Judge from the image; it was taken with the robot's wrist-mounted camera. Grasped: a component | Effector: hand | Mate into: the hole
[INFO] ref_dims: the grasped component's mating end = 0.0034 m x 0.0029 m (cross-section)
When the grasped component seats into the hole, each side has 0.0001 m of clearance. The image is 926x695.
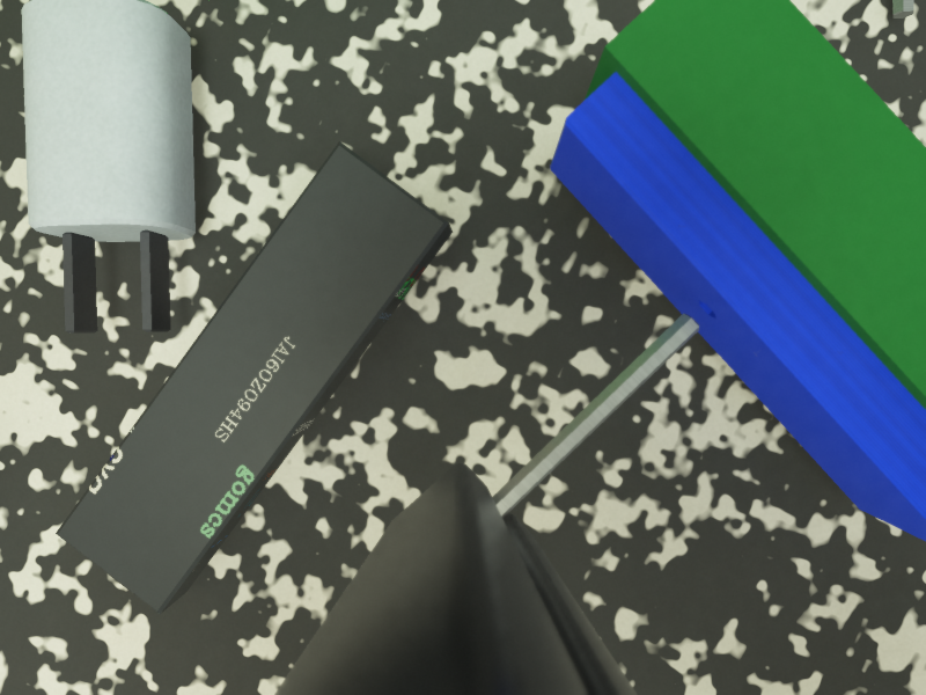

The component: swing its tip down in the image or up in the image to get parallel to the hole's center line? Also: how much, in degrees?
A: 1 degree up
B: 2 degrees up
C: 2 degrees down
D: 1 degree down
C

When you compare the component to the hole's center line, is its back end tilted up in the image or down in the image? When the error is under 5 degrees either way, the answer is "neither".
neither

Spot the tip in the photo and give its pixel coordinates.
(692, 320)

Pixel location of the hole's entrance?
(707, 309)

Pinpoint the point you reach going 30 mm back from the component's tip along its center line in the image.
(541, 465)

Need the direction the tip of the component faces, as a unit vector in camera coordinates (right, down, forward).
[0.71, -0.70, -0.05]

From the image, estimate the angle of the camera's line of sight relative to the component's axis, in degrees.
78 degrees

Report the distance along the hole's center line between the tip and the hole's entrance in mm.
2.3 mm

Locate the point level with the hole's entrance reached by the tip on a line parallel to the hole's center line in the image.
(704, 309)
